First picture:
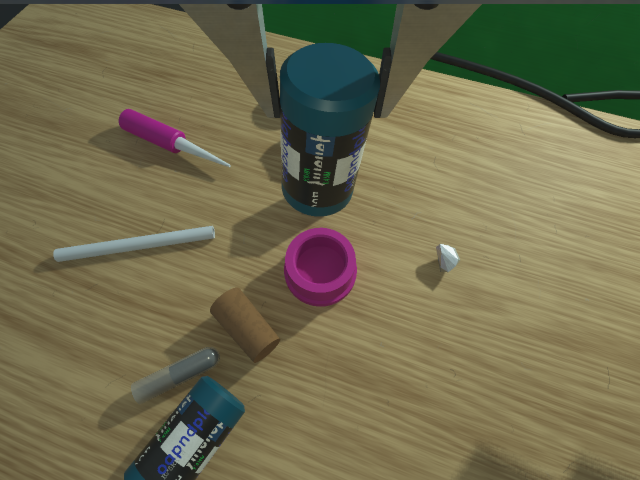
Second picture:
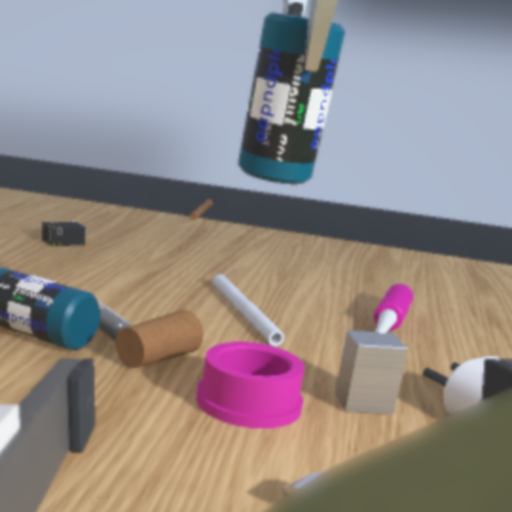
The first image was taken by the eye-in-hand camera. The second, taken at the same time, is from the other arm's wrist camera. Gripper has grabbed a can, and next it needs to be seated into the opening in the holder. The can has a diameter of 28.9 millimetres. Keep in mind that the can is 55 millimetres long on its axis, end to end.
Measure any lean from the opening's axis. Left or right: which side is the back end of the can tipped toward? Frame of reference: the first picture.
Right
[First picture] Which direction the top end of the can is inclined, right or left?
It is inclined to the right.
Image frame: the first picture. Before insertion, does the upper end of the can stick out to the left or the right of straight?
right
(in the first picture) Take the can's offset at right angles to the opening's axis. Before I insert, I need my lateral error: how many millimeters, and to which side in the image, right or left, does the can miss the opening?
1 mm, left
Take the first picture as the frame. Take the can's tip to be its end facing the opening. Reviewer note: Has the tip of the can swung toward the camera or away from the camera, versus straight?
The tip has swung 3° toward the camera.
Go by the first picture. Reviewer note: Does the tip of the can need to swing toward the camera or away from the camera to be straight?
The tip needs to swing 3° away from the camera.
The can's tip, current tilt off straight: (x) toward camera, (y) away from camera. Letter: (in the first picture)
x
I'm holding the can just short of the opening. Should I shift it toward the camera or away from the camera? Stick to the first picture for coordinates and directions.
I should shift it away from the camera.
